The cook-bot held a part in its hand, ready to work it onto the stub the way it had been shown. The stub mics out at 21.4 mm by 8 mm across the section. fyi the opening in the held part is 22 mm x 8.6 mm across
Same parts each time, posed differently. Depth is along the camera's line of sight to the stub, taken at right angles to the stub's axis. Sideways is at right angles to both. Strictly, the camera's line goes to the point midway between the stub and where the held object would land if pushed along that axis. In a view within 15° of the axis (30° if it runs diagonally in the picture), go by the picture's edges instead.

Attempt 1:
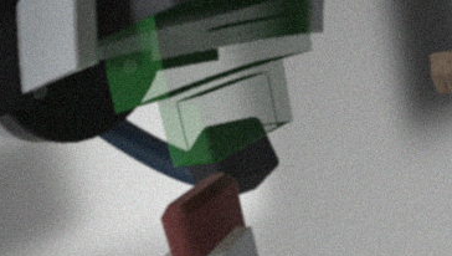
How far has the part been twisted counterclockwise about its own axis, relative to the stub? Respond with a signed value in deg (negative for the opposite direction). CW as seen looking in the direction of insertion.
-12
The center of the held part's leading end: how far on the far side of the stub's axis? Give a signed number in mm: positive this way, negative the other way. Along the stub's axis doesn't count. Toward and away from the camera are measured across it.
+2
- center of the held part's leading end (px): (236, 141)

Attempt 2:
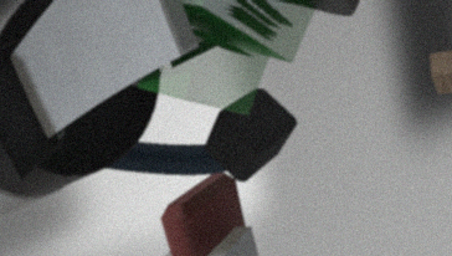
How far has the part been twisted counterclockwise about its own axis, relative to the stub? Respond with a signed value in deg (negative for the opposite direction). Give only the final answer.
+2
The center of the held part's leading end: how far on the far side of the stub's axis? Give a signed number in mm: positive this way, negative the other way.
0
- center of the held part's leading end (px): (196, 101)

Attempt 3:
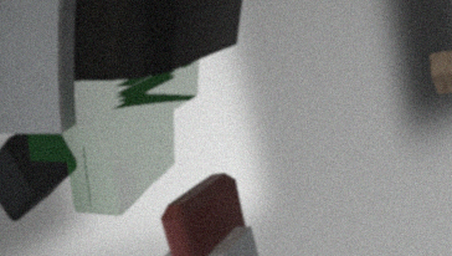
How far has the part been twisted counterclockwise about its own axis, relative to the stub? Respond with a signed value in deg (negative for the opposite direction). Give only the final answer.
+9
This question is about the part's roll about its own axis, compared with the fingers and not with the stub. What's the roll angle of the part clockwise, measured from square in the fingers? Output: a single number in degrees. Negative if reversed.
0
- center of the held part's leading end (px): (127, 185)

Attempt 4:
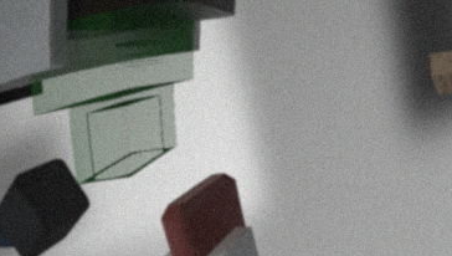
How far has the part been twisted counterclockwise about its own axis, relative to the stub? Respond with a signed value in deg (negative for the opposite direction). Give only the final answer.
+17
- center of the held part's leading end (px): (131, 163)

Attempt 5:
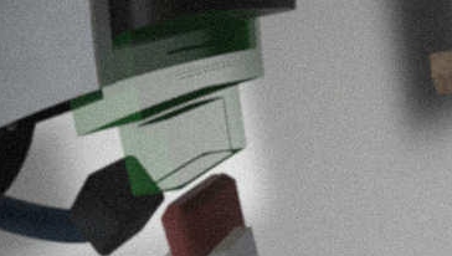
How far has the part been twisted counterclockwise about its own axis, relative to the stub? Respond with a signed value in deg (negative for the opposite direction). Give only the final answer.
0
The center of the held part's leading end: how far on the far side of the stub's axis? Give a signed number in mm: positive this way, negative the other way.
0
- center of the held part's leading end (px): (193, 168)

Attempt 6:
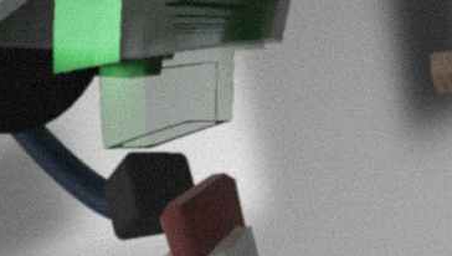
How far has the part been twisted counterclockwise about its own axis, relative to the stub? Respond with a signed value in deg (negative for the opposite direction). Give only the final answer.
-2
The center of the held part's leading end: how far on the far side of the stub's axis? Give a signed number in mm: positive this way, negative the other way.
-4
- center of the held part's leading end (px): (171, 132)

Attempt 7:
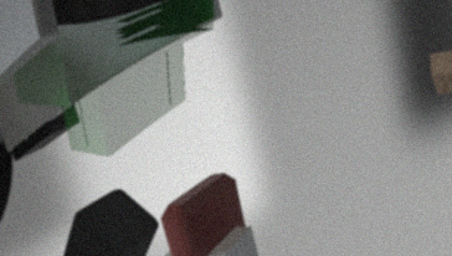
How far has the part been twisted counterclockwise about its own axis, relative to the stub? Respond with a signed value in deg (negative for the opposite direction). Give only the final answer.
-3
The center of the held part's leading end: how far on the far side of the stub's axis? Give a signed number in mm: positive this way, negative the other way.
+10
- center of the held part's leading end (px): (130, 122)

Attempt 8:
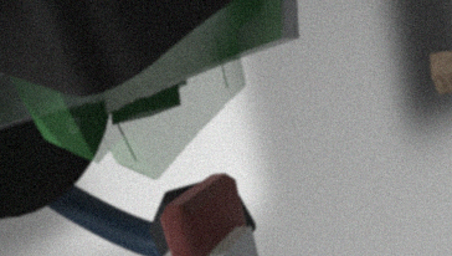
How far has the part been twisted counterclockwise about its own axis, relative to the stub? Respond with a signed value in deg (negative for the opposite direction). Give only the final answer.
-15
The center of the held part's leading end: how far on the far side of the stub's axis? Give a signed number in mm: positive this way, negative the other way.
-5
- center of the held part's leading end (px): (181, 121)
